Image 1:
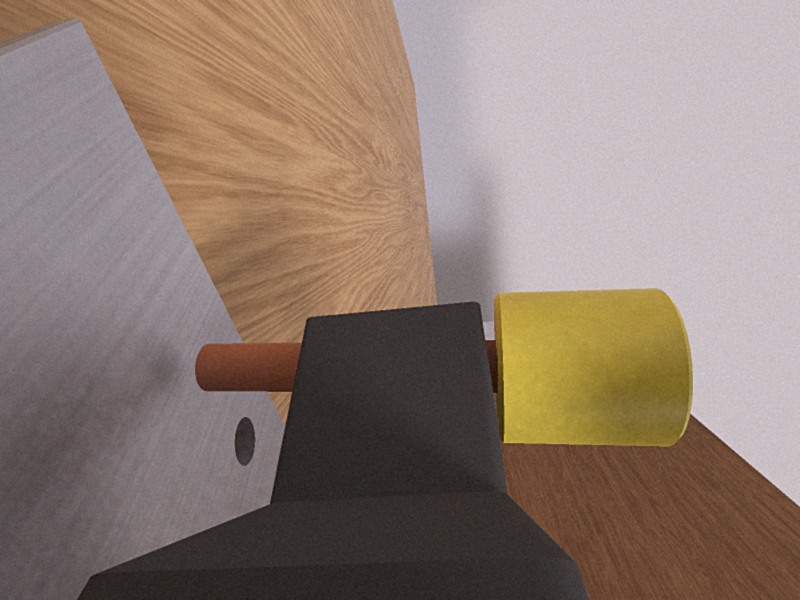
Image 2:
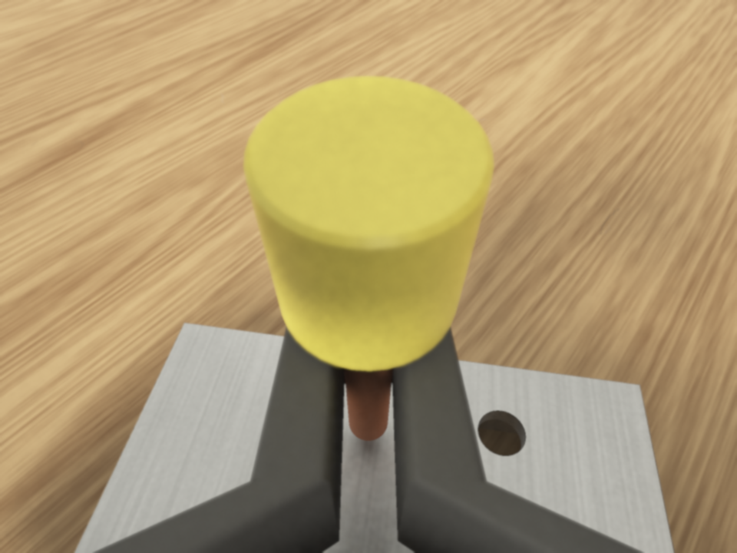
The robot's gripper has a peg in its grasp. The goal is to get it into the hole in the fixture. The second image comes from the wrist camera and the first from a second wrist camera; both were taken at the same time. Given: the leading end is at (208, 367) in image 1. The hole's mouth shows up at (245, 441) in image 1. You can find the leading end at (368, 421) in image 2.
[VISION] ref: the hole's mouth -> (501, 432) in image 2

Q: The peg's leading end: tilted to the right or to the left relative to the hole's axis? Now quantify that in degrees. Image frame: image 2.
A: 2 degrees left
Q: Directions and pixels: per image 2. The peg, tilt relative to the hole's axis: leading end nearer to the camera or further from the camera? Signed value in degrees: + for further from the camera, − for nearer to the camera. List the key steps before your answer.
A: Leading end at (368, 421)
50 mm back along its center line: (368, 192)
If it were straight, that would be at (368, 154)
The difference has a component of 36.4 px nearer to the camera
At about 8.58 px/mm, that's 36.4 / 8.58 = 4.2 mm
Its back end leans asin(4.2 / 50) = 5° that way, so its leading end points further from the camera
Answer: 5
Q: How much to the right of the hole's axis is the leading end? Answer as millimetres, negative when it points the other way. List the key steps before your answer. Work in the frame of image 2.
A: Leading end at (368, 421), hole at (501, 432)
Gap along the axis ≈ 3.6 mm
Pushed straight in, it lands at (368, 430)
Its miss has a component of 130.2 px to the left
Scale that way ≈ 6.34 px/mm
Offset = 130.2 / 6.34 = 20.5 mm
Answer: -20.5
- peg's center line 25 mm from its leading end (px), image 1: (399, 366)
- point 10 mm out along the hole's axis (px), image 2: (515, 404)
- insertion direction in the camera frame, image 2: [0.00, 0.65, 0.76]
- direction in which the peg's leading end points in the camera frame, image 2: [0.00, 0.58, 0.82]
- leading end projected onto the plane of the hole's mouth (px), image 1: (182, 369)
